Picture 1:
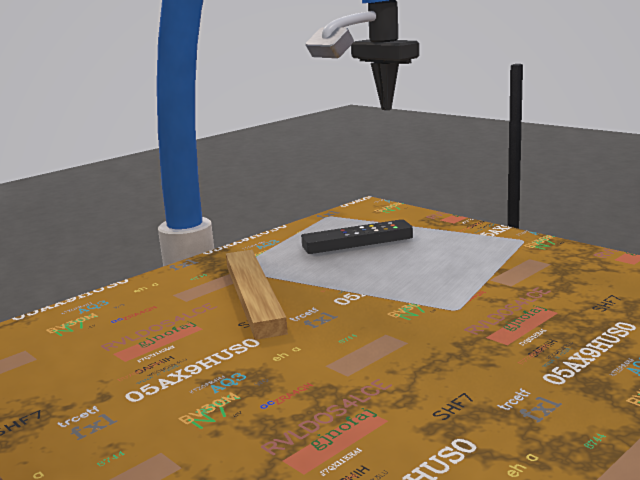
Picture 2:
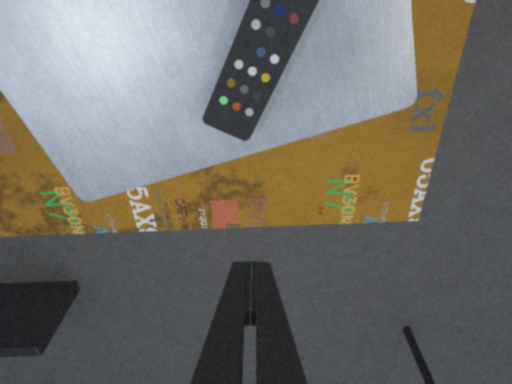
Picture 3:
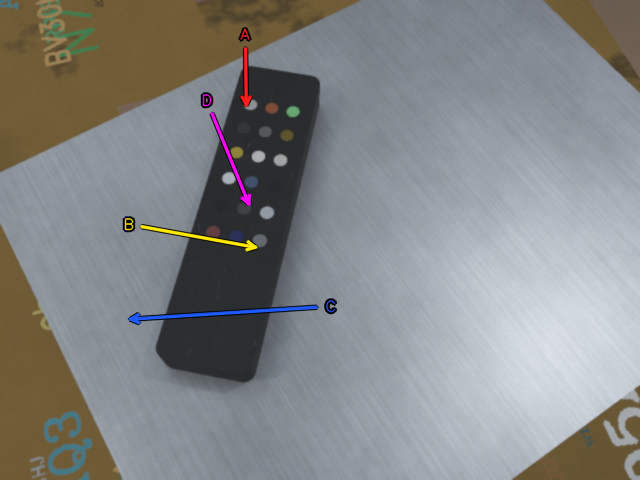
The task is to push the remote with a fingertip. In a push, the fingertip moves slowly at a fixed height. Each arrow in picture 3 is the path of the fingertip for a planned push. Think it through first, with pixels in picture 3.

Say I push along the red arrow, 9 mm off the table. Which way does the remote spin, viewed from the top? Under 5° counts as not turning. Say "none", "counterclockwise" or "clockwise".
Center of mass: [247, 210]
Path: [245, 48] to [246, 104]
The line of the push goes through the center of mass.
That leaves almost no lever to turn it.
Answer: none
